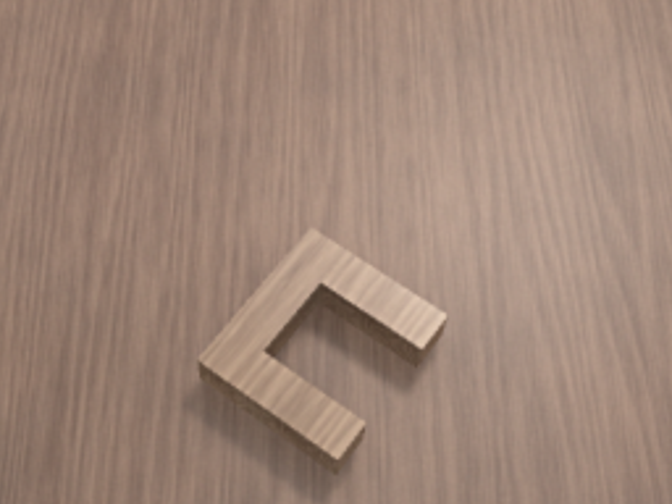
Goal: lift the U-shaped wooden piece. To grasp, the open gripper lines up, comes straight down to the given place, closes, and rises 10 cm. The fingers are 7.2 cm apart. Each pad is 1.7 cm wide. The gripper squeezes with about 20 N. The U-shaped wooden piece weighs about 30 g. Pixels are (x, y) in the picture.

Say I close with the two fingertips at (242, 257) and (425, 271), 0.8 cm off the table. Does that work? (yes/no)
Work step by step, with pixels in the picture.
Way in: clear.
The fingers overlap it by 1.0 cm from their tips.
They meet a corner or a slope.
That's too steep for friction to hold.
Answer: no
